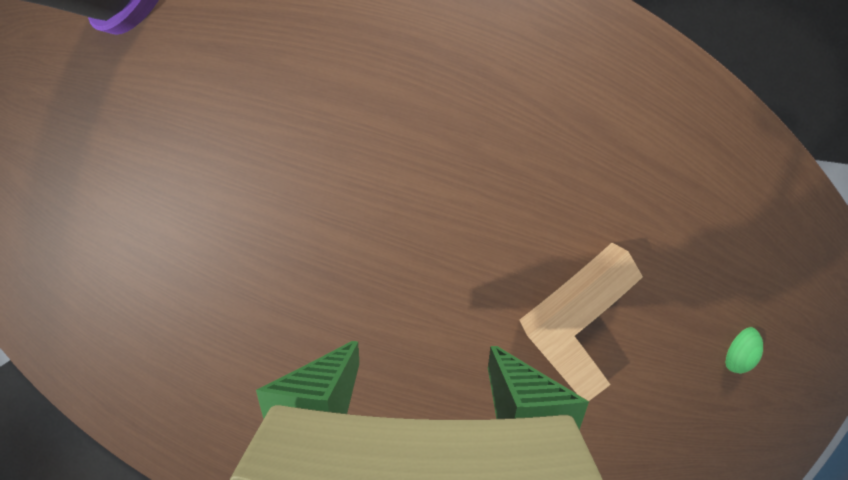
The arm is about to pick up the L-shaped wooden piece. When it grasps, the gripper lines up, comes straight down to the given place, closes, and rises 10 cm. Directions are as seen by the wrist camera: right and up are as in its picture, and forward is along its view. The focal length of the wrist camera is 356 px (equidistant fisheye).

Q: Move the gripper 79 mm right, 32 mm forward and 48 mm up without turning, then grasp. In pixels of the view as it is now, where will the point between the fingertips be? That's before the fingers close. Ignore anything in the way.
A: [556, 256]

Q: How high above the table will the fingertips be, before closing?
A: 9 mm

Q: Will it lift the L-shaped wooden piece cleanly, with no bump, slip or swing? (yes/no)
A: no

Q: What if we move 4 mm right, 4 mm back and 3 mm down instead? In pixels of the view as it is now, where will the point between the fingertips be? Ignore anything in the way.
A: [431, 365]

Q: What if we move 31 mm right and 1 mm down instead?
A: [485, 357]

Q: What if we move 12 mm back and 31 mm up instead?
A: [423, 298]

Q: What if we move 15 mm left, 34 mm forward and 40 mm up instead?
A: [398, 269]

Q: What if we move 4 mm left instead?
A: [414, 356]

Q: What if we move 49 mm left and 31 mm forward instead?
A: [340, 337]

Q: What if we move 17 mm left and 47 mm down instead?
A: [392, 435]

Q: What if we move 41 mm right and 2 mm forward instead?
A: [504, 353]
